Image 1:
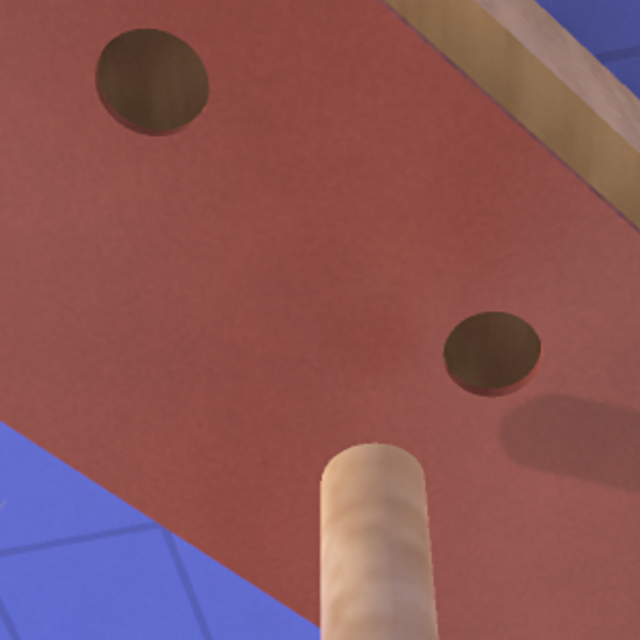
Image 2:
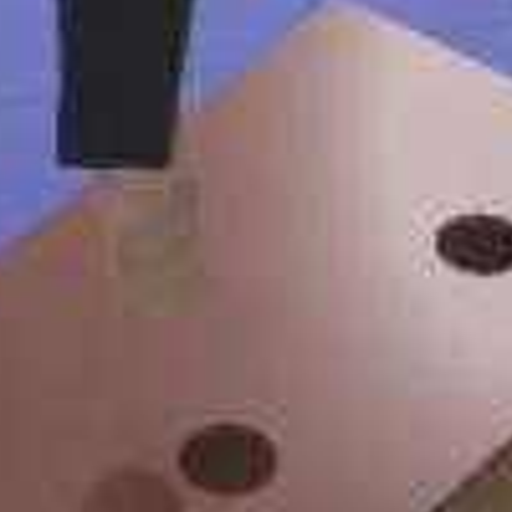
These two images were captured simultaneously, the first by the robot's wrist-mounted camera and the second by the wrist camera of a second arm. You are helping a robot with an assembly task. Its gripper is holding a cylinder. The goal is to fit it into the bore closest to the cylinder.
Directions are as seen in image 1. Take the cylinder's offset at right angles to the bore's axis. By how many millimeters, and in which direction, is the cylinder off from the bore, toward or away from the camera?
5.3 mm away from the camera

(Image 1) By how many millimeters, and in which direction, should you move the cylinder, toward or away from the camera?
5.3 mm toward the camera

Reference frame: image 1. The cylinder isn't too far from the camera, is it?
Yes, it is.

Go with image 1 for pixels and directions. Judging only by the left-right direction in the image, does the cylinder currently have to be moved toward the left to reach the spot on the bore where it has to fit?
No

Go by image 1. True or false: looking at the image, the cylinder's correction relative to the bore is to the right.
True

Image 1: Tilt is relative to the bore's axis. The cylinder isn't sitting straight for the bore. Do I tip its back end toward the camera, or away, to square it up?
Toward

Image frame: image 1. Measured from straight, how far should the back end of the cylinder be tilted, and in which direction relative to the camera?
7°, toward the camera

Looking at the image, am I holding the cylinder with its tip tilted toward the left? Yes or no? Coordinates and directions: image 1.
Yes

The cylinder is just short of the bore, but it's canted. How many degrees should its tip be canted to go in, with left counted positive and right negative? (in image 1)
-3°
